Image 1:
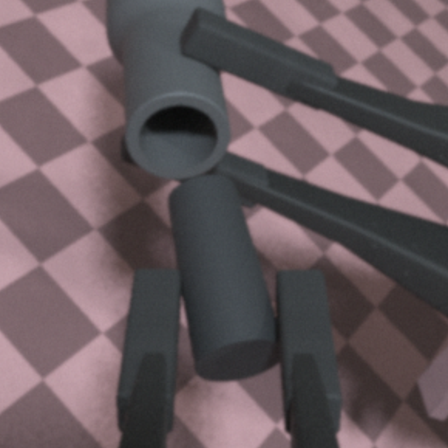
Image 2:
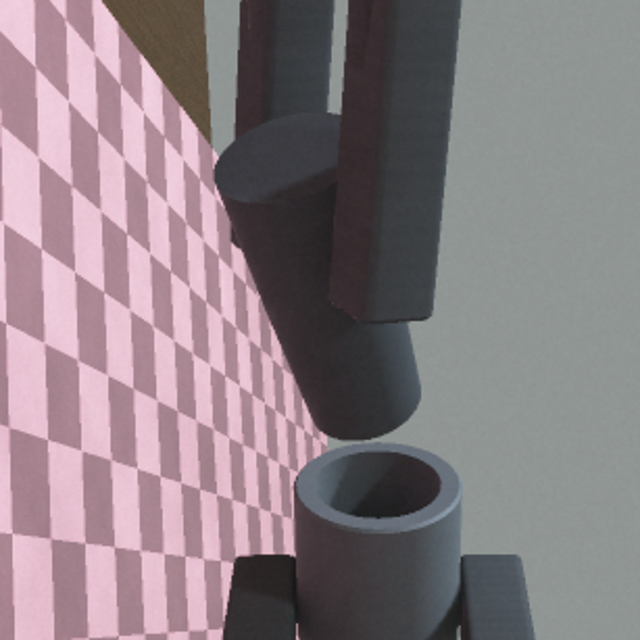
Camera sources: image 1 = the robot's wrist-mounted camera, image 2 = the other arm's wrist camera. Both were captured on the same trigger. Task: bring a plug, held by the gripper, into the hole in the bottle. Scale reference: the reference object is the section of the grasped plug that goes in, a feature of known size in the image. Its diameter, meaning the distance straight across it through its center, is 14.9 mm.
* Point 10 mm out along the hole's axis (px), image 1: (181, 168)
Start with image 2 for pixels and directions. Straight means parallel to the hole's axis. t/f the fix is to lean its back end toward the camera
false
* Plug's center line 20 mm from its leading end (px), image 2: (323, 266)
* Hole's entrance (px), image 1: (178, 138)
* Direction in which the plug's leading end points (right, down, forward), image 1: [-0.19, -0.79, 0.58]
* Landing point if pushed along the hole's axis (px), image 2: (366, 503)
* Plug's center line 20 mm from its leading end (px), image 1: (223, 287)
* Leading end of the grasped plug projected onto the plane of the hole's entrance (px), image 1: (196, 151)
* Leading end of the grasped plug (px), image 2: (365, 400)
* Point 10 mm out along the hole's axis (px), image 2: (377, 413)
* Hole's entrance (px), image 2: (377, 483)
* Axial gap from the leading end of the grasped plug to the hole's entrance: 14.3 mm
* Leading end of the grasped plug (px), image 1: (201, 195)
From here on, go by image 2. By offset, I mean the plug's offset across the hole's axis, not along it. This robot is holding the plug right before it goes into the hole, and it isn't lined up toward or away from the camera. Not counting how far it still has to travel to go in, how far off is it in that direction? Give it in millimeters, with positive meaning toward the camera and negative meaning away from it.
+4.7 mm
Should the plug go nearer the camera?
No
